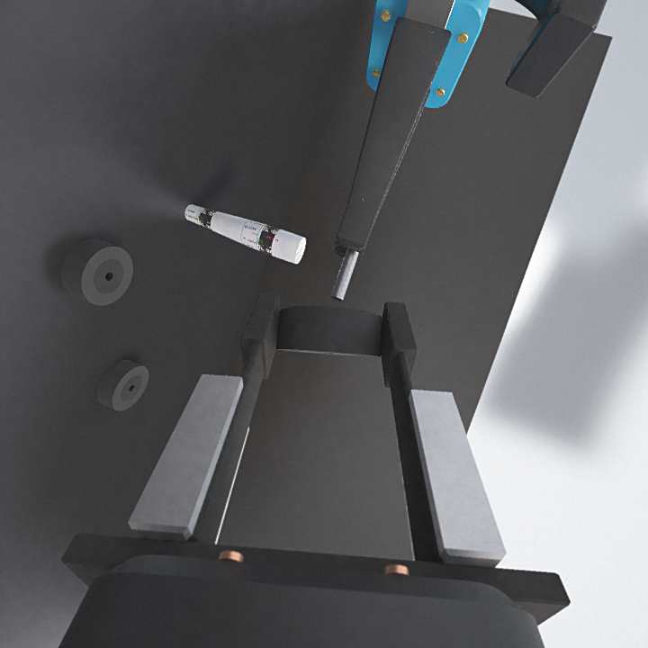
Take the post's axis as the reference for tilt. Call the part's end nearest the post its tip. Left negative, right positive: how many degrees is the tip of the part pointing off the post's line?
-15°
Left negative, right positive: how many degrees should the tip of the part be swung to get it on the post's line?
15°
